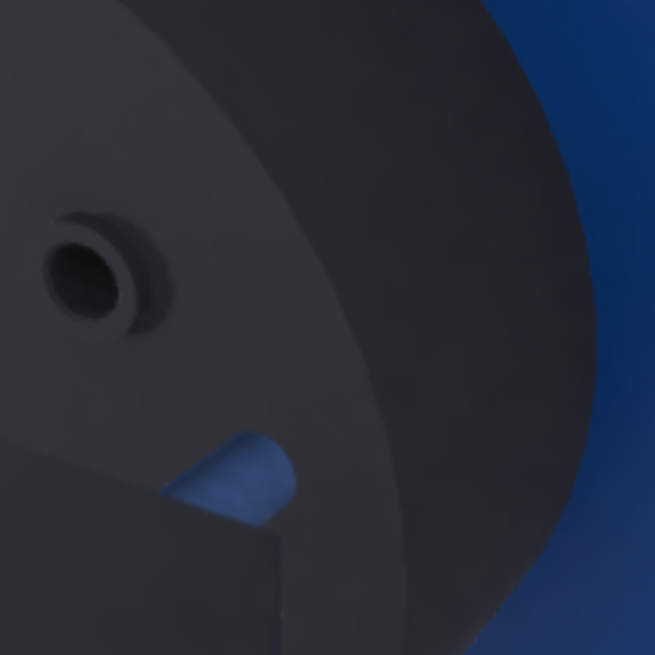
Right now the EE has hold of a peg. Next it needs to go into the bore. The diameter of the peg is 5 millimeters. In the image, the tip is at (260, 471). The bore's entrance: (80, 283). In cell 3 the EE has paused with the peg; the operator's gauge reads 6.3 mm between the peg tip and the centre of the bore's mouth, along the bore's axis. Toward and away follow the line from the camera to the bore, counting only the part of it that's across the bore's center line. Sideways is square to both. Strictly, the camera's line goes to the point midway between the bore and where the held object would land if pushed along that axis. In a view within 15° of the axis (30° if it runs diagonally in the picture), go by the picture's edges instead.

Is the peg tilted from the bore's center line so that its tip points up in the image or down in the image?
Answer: Down
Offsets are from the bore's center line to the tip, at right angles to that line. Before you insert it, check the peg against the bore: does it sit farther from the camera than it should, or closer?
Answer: Closer
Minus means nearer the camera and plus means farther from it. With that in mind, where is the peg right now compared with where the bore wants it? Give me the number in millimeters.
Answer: -8.3 mm
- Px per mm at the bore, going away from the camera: 11.5
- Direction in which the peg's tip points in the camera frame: [0.51, -0.33, 0.79]
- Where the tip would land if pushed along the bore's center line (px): (315, 419)
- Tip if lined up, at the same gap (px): (17, 327)
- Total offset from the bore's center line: 17.5 mm
